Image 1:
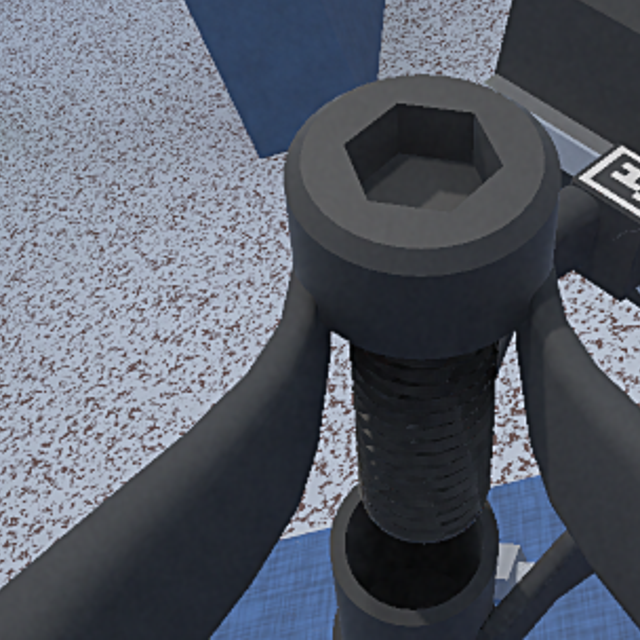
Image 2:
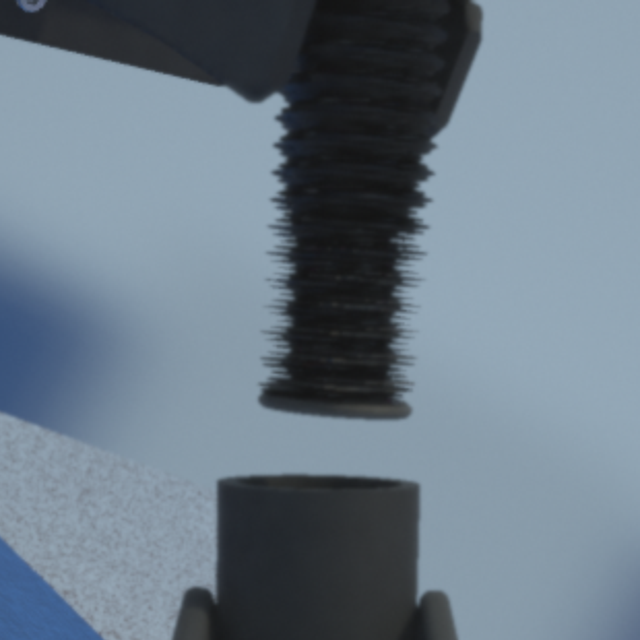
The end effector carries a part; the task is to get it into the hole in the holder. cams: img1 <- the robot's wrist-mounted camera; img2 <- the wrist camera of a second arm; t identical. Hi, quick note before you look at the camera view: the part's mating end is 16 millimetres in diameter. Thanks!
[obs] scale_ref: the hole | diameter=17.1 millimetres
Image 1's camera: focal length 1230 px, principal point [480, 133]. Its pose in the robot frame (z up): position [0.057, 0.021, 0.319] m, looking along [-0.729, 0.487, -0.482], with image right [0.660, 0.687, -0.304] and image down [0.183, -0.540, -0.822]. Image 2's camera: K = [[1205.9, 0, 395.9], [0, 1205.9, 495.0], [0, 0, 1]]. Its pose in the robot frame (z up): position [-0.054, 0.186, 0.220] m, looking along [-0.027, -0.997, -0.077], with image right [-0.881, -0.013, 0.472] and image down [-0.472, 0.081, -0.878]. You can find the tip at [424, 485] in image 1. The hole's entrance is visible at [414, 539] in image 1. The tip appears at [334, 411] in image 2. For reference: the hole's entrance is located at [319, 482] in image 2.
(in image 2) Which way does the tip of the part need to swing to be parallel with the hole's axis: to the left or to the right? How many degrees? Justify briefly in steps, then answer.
Tip at [334, 411]
30 mm back along its center line: [358, 99]
If it were straight, that would be at [341, 101]
The difference has a component of 17.2 px to the right
At about 10.38 px/mm, that's 17.2 / 10.38 = 1.7 mm
Its rear end leans asin(1.7 / 30) = 3° that way, so its tip points to the left
=> Right, 3°

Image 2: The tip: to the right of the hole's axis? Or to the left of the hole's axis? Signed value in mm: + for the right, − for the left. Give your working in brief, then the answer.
Tip at [334, 411], hole at [319, 482]
Gap along the axis ≈ 7.4 mm
Pushed straight in, it lands at [333, 485]
Its miss has a component of 14.0 px to the right
Scale that way ≈ 9.88 px/mm
Offset = 14.0 / 9.88 = 1.4 mm
=> 1.4

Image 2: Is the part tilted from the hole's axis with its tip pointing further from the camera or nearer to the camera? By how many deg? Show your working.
If it were straight, the part would be seen about 89° from end-on
It's seen about 85° from end-on
Its rear end leans 89 - 85 = 4° nearer to the camera, so its tip points further from the camera
=> Further, 4°

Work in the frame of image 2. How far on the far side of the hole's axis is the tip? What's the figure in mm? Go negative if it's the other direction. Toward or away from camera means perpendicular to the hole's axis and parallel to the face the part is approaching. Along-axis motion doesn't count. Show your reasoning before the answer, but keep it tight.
Image 2: tip at [334, 411], hole at [319, 482]
Image 1: tip at [424, 485], hole at [414, 539]
Let g be the gap along the axis, d the offset away from image 2's camera, and s the offset to the right in image 2
s ≈ 1.4 mm
In image 2 it looks 7.1 mm out along the axis: 1.0 g + 0.08 d = 7.1
In image 1 it looks 6.2 mm out along the axis: 0.39 g - 0.68 d + 0.62 s = 6.2
Solving: g = 7.4 mm, d = -3.6 mm
=> -3.6
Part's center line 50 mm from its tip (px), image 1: [423, 202]
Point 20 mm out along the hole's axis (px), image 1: [413, 465]
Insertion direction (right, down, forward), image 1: [-0.03, 0.66, 0.75]
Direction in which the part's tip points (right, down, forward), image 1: [-0.03, 0.72, 0.70]
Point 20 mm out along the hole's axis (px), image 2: [323, 285]
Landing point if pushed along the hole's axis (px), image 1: [424, 511]

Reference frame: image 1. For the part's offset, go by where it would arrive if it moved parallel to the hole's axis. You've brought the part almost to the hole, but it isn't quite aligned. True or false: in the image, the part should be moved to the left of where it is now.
True
